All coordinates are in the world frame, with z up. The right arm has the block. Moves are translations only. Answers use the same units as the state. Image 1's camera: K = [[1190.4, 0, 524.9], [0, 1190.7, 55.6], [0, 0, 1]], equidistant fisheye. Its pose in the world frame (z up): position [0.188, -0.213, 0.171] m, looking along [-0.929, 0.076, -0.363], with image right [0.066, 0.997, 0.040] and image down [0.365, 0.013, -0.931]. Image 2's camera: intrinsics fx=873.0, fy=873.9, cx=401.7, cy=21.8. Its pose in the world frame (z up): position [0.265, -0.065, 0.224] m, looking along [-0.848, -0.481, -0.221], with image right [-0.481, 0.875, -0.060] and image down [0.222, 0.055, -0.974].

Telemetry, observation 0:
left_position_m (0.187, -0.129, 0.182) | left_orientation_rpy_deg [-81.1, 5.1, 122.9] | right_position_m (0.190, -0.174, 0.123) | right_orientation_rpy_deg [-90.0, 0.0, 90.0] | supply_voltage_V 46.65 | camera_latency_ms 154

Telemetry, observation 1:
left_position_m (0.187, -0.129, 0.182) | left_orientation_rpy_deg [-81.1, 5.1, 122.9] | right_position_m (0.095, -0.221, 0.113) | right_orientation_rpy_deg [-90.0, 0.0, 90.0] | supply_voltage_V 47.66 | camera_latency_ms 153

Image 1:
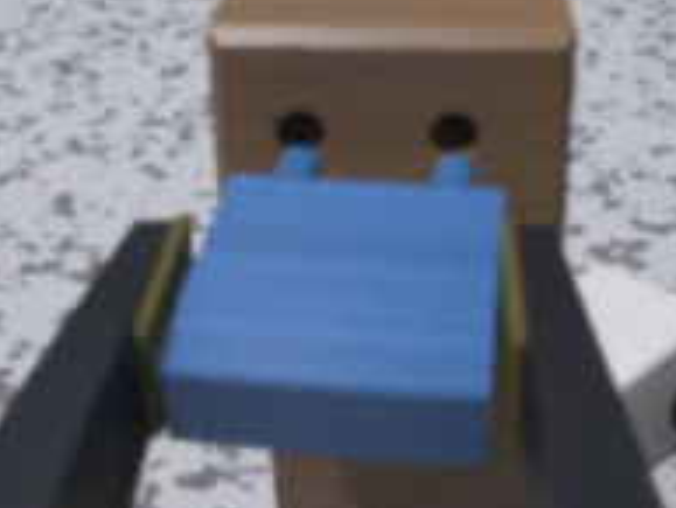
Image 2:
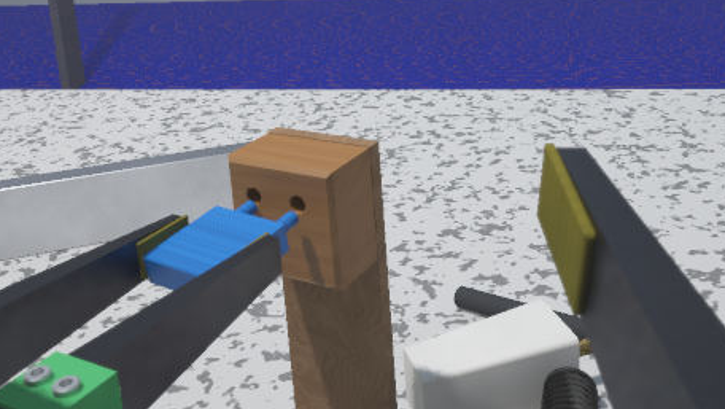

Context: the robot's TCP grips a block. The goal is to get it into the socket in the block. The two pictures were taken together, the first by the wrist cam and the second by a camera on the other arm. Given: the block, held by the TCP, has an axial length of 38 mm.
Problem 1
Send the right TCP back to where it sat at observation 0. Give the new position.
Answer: (0.190, -0.174, 0.123)
